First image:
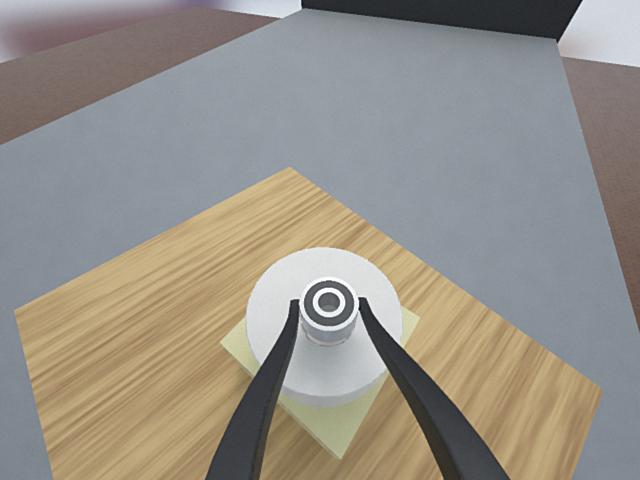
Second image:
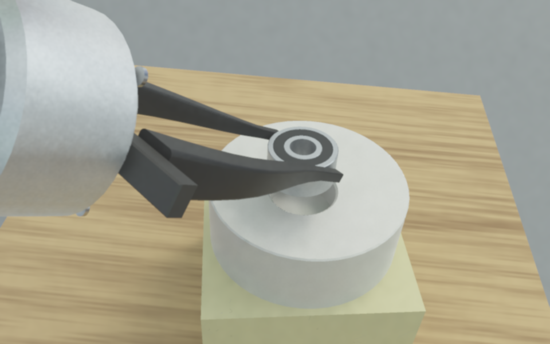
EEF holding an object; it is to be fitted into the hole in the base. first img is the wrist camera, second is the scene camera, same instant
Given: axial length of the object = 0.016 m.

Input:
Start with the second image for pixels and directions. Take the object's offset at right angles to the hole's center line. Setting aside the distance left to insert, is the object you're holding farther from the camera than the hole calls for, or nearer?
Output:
Nearer

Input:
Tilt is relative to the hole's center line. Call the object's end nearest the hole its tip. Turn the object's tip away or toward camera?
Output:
away

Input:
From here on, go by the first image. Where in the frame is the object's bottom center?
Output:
[328, 314]

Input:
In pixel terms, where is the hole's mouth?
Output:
[327, 318]

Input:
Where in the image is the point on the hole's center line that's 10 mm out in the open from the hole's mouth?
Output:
[328, 311]

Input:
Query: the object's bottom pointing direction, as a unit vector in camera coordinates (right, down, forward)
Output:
[0.02, 0.65, 0.76]

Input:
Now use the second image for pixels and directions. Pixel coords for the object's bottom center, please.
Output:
[300, 173]

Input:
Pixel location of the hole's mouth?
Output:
[302, 188]

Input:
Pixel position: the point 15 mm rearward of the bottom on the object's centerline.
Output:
[302, 148]

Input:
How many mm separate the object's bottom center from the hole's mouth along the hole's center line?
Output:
12 mm

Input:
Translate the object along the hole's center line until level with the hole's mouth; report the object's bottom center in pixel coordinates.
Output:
[298, 191]

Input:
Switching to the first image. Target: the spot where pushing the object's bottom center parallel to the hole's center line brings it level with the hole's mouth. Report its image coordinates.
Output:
[328, 322]

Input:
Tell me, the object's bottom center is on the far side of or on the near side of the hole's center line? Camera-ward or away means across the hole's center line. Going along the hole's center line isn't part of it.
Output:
Near side

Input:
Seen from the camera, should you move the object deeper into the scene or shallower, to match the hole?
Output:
Deeper

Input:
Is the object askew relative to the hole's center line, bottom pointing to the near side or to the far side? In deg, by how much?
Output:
Near side, 1°
